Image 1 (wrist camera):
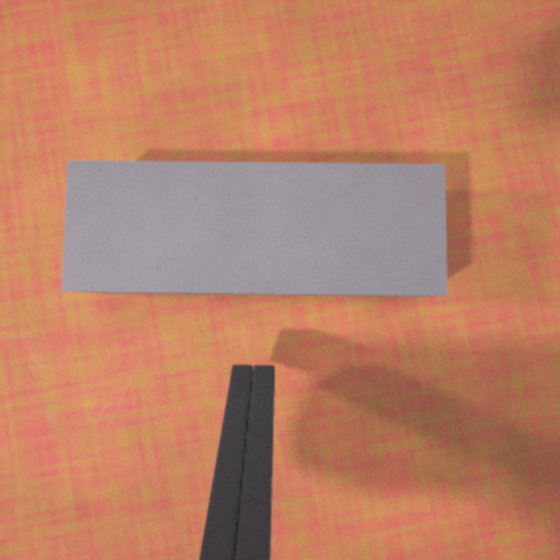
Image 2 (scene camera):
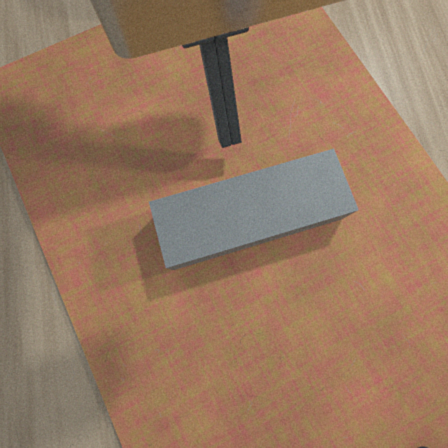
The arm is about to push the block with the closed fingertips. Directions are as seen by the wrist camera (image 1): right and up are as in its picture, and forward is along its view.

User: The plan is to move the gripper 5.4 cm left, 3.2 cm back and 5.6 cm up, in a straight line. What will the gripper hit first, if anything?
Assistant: Nothing

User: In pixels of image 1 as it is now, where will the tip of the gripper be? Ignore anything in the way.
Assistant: (50, 205)

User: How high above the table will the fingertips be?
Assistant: 5.6 cm
